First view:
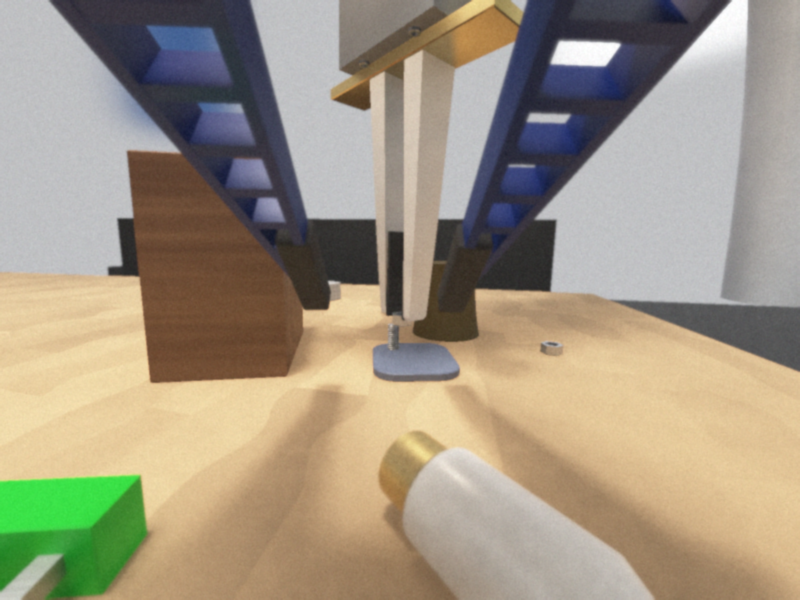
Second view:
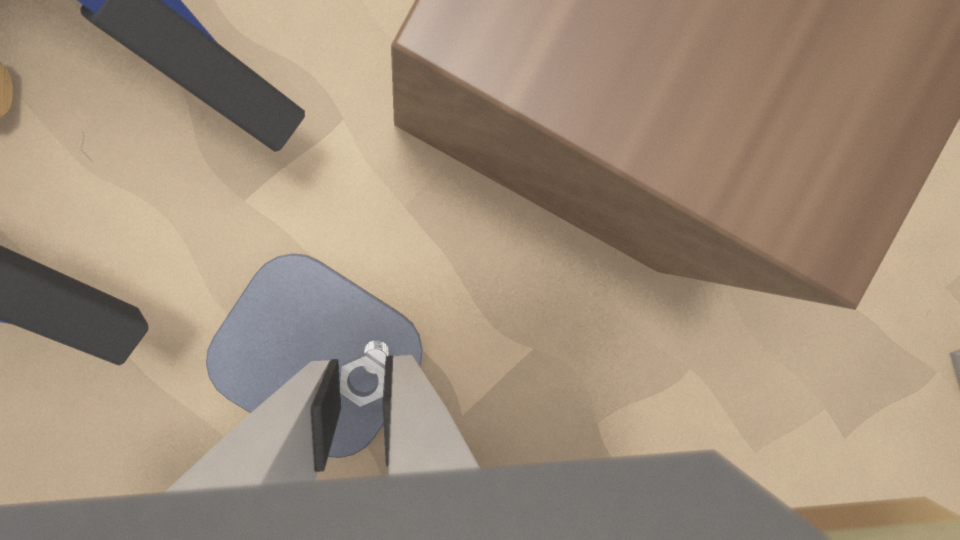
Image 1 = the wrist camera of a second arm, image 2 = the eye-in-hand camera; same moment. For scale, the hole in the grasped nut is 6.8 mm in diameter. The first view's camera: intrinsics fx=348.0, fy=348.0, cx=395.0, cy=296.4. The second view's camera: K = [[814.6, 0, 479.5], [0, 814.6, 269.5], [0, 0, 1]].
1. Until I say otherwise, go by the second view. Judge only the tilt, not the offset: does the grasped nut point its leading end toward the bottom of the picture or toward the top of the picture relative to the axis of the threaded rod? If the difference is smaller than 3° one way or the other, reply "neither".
neither

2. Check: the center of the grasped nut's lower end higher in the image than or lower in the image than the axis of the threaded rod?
lower

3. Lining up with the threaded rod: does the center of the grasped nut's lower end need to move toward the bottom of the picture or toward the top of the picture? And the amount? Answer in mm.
up, 3 mm

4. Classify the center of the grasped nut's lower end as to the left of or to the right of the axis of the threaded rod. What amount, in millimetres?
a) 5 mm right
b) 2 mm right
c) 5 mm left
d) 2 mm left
d

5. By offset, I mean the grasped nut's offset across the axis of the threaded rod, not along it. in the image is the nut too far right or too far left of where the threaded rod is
too far left
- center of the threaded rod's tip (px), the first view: (393, 324)
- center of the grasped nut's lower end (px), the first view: (401, 323)
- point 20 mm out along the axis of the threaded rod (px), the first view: (394, 285)
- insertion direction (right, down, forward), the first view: [-0.01, 0.99, 0.16]
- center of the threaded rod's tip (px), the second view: (375, 361)
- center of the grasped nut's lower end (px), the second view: (364, 376)
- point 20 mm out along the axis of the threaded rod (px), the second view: (372, 378)
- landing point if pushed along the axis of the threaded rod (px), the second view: (364, 376)
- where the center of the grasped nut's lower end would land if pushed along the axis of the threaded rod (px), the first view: (401, 324)
